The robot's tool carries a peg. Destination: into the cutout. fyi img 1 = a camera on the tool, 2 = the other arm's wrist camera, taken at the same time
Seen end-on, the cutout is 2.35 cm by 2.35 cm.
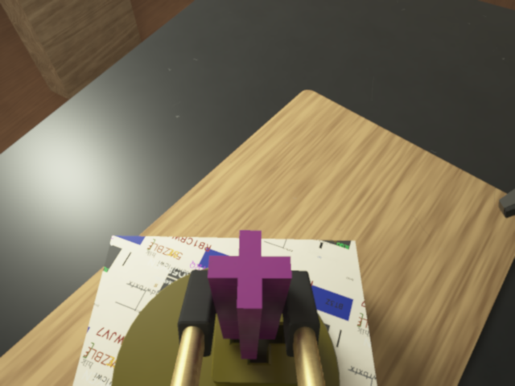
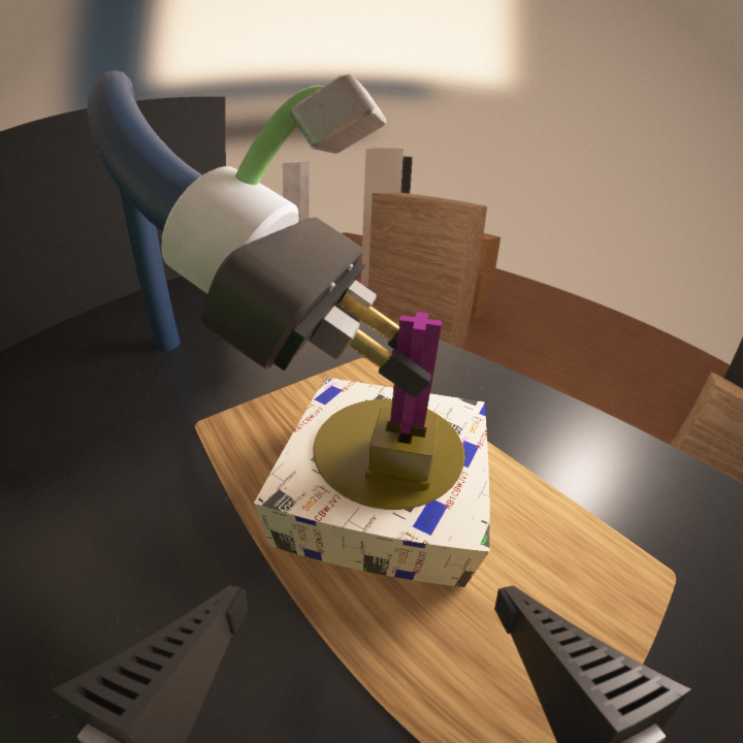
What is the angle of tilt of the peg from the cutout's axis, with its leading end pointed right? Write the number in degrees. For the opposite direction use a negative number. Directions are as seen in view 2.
0
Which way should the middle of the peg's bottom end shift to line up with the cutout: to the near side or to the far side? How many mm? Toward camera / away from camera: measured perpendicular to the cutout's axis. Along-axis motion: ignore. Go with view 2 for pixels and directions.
Near side, 5 mm
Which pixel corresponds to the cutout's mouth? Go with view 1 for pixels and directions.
[259, 333]
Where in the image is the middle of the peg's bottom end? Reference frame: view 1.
[249, 331]
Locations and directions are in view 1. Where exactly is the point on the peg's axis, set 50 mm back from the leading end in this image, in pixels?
[249, 292]
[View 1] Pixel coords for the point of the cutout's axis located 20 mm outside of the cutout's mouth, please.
[261, 320]
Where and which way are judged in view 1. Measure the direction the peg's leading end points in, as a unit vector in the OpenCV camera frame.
[-0.03, 0.55, 0.83]
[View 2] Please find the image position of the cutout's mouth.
[406, 429]
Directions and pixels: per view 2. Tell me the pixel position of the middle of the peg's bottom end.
[407, 422]
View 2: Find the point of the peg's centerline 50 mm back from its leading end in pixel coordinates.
[416, 354]
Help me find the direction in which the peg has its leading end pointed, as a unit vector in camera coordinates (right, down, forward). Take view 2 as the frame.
[-0.04, 0.83, 0.55]
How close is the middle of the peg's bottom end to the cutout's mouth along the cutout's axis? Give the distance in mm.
2 mm
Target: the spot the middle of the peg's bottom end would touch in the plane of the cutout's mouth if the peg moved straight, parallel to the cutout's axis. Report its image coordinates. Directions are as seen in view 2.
[407, 424]
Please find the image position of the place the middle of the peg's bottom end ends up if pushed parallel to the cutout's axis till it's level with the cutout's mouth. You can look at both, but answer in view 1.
[249, 332]
